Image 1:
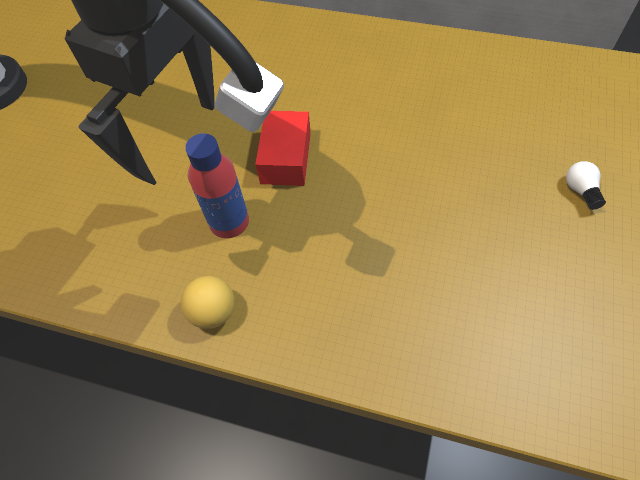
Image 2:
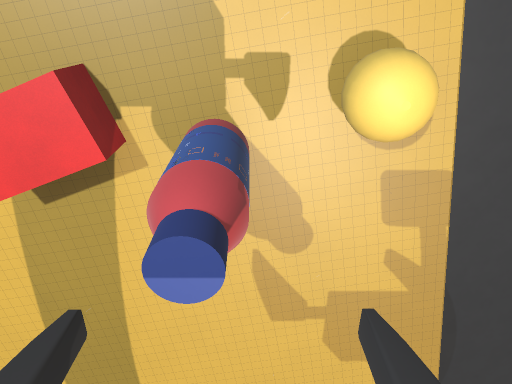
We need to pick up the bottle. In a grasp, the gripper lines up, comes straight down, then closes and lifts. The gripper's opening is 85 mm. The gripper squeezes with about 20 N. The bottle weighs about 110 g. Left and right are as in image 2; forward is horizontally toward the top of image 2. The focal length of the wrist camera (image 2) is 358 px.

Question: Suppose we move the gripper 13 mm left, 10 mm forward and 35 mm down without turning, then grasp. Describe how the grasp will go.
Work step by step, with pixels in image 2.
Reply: Open fingertips: (83, 234) and (305, 234)
Their height above the table: 102 mm
Way in: clear.
The fingers overlap it by 20 mm from their tips.
Width at the pads: 27 mm
Once gripped, the pads press on it head-on.
Weight: about 110 g
Center of mass: (206, 186), 2 mm horizontally from the middle of where it's gripped
The pads can hold that.
Answer: It's held firmly, and lifts cleanly.

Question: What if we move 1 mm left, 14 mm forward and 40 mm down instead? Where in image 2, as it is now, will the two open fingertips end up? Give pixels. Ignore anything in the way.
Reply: (117, 217) and (334, 218)

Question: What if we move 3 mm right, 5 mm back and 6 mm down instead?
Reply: (104, 319) and (363, 318)
